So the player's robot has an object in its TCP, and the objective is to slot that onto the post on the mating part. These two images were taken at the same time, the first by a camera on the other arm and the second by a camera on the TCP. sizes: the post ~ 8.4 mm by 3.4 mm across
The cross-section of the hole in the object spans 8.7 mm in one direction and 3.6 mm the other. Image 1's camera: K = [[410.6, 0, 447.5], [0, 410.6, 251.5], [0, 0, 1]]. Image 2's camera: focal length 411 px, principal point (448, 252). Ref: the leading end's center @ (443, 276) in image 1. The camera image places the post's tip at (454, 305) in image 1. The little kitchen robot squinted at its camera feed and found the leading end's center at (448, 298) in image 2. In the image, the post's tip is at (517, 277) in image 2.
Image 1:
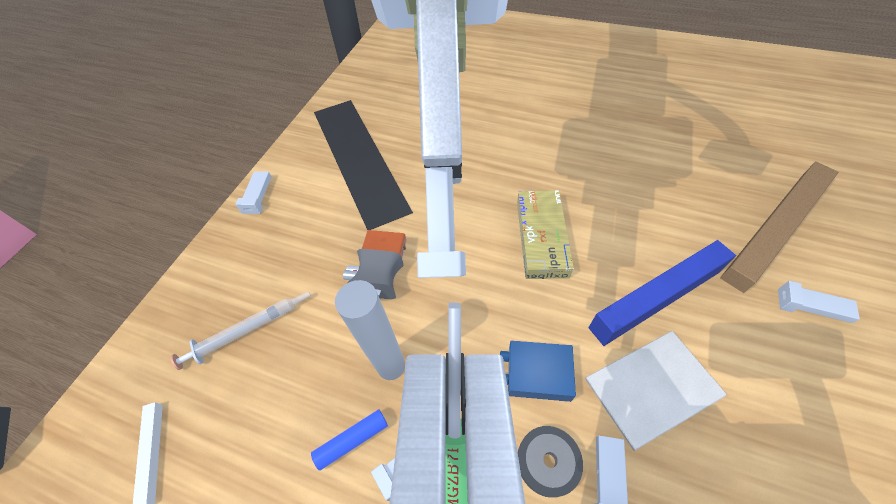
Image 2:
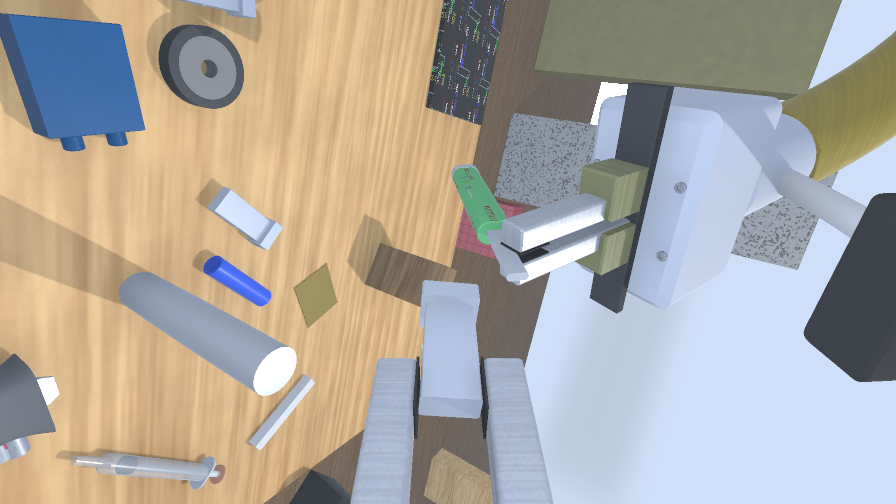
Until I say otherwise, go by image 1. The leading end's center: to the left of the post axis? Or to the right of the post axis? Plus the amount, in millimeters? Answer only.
3.5 mm left
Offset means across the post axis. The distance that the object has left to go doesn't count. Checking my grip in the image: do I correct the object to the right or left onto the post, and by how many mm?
Right, 3.5 mm
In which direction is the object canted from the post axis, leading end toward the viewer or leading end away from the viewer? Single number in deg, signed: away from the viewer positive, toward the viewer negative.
-7
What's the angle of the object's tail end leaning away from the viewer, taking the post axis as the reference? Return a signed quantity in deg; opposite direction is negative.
+7
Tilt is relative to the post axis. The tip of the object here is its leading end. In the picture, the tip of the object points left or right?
right
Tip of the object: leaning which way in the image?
Right
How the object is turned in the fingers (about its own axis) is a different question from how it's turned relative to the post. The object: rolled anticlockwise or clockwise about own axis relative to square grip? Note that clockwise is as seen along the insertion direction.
Clockwise
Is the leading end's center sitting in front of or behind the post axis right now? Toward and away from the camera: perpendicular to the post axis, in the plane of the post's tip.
Behind
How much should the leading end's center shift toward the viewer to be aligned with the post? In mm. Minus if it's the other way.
+25.9
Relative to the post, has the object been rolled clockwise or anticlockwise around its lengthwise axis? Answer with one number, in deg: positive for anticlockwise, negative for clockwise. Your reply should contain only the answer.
-7
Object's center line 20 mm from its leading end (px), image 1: (441, 217)
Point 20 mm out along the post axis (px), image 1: (454, 233)
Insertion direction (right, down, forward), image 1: [0.00, 1.00, 0.08]
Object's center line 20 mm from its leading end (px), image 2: (449, 337)
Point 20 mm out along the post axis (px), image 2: (534, 310)
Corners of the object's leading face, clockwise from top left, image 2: (423, 279), (478, 283), (473, 315), (420, 311)
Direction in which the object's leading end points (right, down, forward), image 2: [-0.01, -0.52, 0.86]
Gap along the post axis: 4.3 mm
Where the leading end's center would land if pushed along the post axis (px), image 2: (447, 291)
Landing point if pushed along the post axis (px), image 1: (443, 289)
